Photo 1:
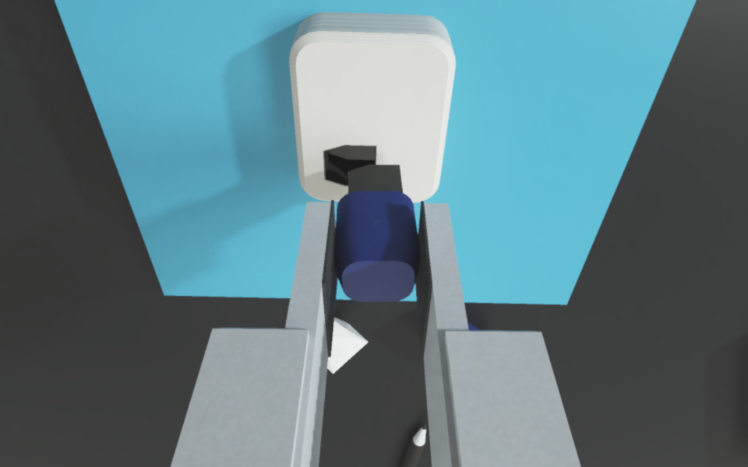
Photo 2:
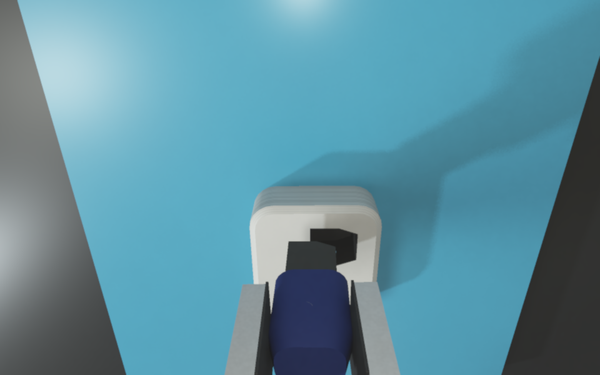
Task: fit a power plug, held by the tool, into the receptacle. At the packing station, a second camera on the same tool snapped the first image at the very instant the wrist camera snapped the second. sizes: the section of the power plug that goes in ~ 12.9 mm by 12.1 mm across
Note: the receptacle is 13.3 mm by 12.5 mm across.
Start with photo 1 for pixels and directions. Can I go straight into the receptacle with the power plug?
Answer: Not yet. Tilt the power plug's rear end 2° away from the viewer, pivoting on its tip. Shift the power plug 6.5 mm to the left and 0.7 mm toward the viewer. Then slide it straight in.

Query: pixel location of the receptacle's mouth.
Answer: [350, 166]

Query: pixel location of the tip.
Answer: [373, 184]

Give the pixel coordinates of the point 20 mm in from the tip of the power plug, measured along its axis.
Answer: [376, 233]

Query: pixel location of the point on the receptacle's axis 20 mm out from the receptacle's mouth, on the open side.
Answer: [346, 213]

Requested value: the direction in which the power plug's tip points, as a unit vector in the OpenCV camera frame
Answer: [-0.03, -0.64, 0.76]

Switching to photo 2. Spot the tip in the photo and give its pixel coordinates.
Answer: [312, 258]

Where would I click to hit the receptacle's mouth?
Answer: [333, 247]

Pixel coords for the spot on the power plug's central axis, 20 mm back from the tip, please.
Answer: [311, 310]

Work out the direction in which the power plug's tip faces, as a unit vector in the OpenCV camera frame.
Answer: [0.04, -0.48, 0.88]

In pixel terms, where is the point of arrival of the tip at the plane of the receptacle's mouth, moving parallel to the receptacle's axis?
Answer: [311, 244]

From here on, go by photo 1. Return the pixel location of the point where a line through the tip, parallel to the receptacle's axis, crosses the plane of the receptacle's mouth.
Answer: [374, 169]

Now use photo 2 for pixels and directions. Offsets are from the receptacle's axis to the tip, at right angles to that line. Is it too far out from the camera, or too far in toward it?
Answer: Too far in toward the camera, 1.4 mm.

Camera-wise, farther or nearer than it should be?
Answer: Nearer
